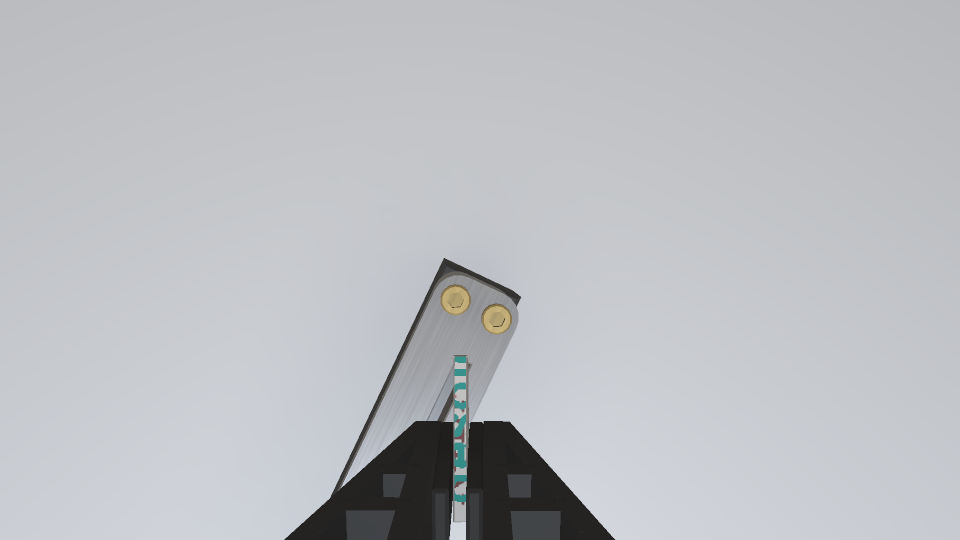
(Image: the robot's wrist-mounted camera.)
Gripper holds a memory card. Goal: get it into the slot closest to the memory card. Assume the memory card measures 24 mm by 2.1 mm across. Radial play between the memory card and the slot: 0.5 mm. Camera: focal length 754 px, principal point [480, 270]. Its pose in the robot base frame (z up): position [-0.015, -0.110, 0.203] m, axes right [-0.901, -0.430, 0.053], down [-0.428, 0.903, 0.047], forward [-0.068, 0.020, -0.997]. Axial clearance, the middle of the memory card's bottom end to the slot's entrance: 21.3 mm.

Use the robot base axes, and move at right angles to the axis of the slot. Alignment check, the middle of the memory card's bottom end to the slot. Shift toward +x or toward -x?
+x
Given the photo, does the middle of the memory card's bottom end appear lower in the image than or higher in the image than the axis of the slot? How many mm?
2 mm higher
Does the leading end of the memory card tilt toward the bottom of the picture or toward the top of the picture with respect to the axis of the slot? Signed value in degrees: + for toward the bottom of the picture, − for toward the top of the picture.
13
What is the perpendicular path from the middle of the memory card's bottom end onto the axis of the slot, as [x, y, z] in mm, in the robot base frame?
[3.3, 3.6, 0.0]
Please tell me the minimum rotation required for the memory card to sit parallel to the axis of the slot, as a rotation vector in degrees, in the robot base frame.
[-11, -8, 0]
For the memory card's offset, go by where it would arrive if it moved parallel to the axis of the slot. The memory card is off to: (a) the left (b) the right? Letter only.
b
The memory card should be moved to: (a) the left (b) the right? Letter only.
a
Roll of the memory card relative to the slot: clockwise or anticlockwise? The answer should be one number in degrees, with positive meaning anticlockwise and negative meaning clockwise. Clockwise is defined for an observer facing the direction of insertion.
25
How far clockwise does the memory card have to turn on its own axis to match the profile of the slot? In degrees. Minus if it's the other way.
25
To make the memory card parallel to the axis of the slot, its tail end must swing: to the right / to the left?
Right
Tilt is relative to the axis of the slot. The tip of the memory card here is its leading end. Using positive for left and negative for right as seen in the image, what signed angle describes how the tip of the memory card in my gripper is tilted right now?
-2°
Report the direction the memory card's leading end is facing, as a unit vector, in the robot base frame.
[-0.13, 0.18, -0.97]
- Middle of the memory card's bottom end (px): [463, 430]
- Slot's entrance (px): [439, 413]
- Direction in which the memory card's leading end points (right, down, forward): [-0.01, 0.18, 0.98]
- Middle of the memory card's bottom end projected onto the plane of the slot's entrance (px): [460, 404]
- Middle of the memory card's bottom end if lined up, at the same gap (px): [439, 440]
